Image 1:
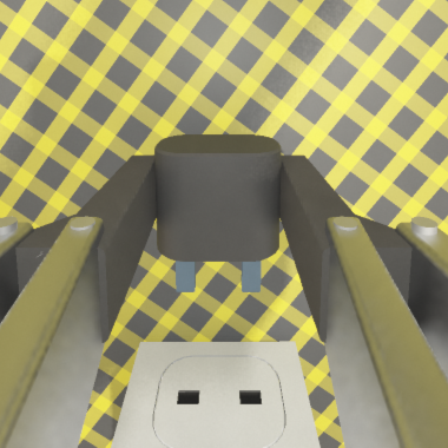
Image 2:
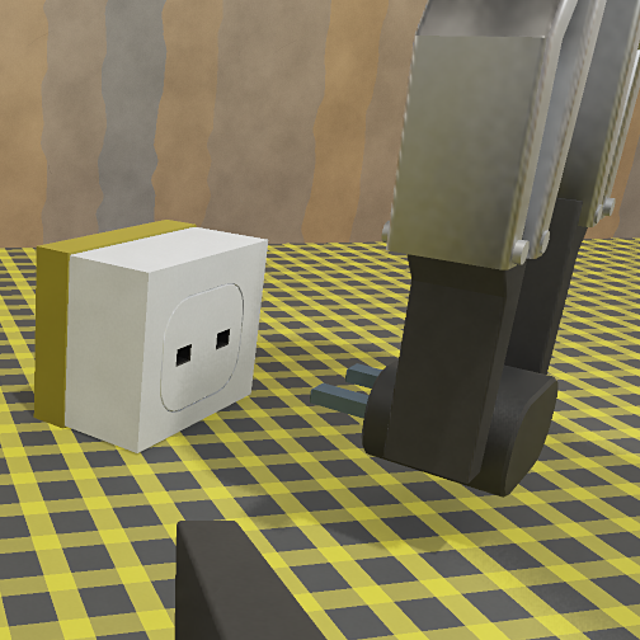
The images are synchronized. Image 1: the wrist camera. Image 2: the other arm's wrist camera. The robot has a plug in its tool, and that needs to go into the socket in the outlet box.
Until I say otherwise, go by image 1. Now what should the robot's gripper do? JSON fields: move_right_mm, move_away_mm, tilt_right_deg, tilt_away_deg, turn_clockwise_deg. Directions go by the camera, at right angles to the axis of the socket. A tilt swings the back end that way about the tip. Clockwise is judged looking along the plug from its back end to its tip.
{"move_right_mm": 0.1, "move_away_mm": 0.0, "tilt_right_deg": 0, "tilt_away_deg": 0, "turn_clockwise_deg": 0}
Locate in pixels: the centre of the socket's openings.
(219, 397)
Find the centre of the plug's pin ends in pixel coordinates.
(218, 289)
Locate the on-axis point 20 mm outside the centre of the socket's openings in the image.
(219, 346)
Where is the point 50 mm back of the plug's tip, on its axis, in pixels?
(218, 146)
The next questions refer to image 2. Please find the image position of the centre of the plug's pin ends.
(332, 381)
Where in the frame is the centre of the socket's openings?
(204, 347)
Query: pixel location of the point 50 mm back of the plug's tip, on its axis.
(527, 435)
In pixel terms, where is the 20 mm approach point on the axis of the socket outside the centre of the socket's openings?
(262, 362)
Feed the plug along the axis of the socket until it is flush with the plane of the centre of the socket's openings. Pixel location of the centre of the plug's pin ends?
(204, 346)
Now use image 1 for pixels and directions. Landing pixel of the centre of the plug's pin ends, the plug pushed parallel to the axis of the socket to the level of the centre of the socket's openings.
(219, 397)
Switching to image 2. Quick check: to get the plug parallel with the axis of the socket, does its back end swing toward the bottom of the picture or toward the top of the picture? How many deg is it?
0 deg
